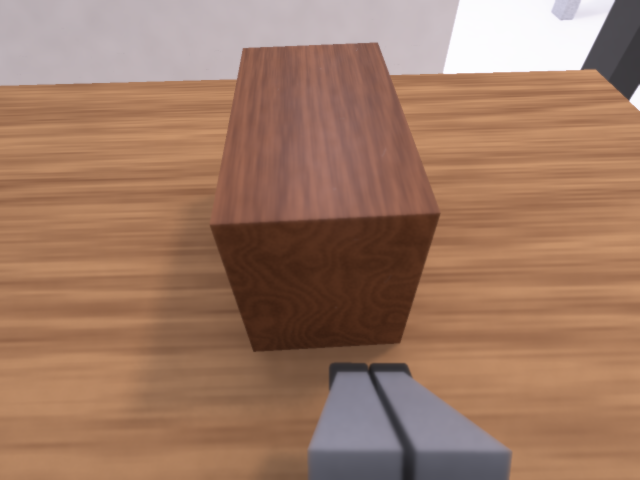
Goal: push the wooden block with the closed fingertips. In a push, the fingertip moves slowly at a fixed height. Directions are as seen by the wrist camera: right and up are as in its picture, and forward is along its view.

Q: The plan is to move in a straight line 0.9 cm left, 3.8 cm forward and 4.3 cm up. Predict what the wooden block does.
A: It slides along with almost no turn.

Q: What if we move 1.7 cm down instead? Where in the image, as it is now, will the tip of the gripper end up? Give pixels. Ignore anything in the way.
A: (368, 446)

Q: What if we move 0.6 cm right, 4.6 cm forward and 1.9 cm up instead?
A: (369, 280)
